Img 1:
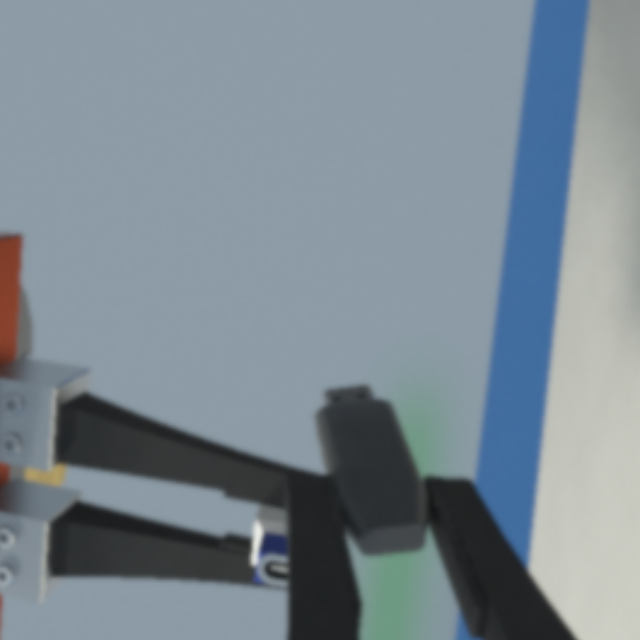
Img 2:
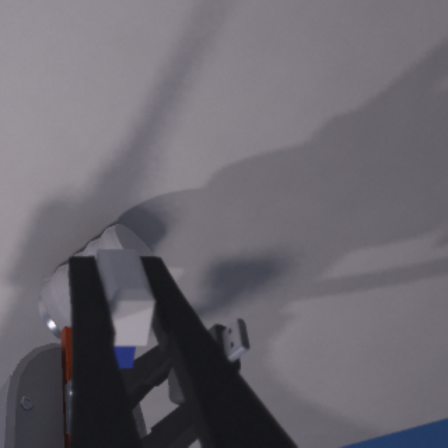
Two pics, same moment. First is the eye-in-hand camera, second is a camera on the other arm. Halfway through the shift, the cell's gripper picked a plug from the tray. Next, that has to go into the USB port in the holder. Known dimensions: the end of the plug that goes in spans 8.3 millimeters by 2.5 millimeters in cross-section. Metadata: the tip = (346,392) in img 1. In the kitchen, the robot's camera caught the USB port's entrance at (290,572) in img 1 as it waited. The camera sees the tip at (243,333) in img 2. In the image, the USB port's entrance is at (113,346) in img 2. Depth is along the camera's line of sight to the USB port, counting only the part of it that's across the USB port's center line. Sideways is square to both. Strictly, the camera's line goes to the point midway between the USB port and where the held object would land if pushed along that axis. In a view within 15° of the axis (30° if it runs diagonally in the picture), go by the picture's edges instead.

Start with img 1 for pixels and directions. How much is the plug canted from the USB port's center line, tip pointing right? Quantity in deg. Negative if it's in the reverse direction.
-12.4
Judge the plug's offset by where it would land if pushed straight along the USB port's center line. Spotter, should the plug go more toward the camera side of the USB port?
No
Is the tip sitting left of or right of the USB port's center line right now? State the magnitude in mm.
right, 5.1 mm
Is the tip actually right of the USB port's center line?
yes
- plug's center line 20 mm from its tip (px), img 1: (370,470)
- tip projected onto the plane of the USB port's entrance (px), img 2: (246,323)
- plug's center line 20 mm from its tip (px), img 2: (200,368)
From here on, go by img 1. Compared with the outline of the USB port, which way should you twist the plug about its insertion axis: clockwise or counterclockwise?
Twist it clockwise.
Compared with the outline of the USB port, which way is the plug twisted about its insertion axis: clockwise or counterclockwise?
It's twisted counterclockwise.
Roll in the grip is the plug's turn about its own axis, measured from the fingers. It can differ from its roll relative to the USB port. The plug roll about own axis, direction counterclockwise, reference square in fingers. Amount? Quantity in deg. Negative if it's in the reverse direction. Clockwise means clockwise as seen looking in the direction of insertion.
+9.0
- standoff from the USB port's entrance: 3.4 mm
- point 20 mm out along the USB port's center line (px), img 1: (279,635)
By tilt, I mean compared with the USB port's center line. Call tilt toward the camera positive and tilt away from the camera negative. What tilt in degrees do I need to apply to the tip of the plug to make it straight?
-16.3°
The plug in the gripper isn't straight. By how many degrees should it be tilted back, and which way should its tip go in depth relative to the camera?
16.3°, tip away from the camera
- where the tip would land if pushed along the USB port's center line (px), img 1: (346,387)
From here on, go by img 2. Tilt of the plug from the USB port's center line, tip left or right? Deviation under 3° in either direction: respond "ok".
right
